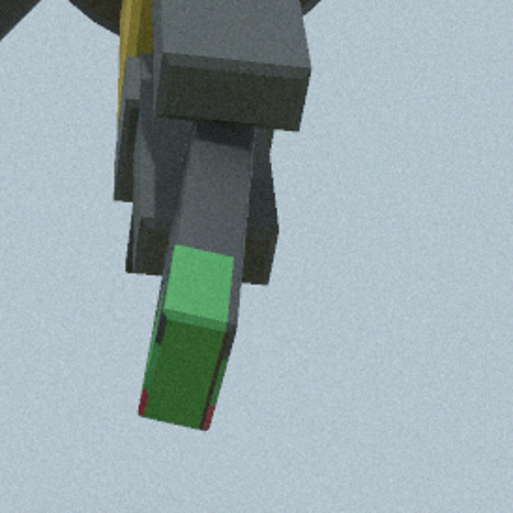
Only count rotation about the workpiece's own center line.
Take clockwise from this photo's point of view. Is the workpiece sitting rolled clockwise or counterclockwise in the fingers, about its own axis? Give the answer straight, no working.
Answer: Clockwise

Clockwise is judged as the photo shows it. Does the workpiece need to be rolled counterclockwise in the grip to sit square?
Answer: Yes

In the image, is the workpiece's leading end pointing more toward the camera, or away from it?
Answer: Toward
